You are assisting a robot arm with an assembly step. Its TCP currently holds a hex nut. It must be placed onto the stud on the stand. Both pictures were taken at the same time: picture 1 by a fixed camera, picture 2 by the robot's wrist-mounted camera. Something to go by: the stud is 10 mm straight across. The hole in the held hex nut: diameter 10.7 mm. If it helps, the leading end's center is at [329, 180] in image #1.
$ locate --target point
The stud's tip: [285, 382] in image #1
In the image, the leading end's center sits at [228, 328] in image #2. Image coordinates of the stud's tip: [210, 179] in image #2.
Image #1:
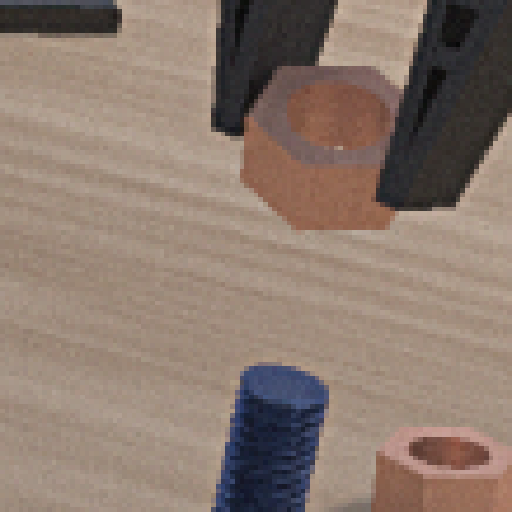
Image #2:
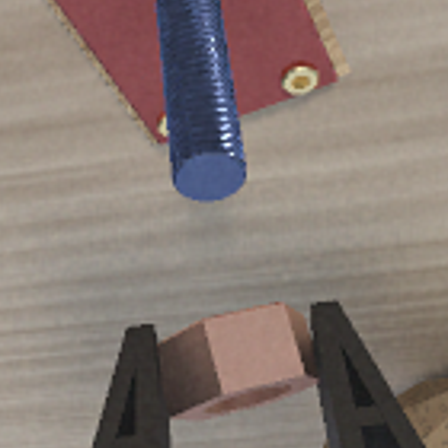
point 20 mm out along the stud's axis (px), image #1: [323, 205]
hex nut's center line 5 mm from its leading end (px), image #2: [240, 369]
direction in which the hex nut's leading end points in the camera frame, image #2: [-0.26, -0.91, 0.31]
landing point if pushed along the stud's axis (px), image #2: [210, 179]
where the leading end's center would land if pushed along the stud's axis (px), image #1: [285, 382]
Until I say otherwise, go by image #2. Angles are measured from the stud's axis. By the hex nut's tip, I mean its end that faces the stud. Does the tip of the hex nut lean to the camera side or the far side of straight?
It leans to the camera side, by 19°.
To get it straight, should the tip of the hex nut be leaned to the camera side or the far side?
Lean it 19° to the far side.
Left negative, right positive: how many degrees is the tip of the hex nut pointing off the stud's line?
-8°
